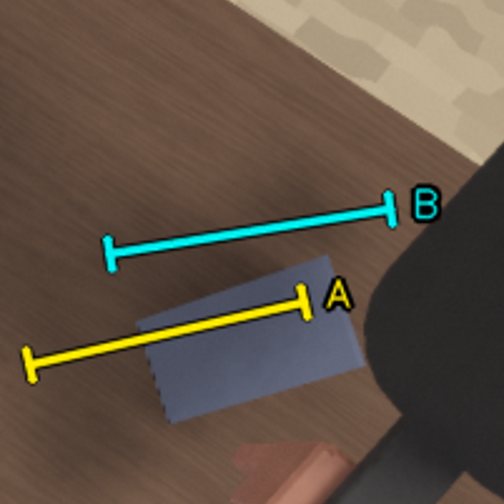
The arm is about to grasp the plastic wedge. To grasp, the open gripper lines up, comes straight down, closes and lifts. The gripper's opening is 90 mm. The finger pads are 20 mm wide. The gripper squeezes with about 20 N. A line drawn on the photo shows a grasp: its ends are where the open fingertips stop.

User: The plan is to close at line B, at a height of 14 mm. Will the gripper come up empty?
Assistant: Yes.
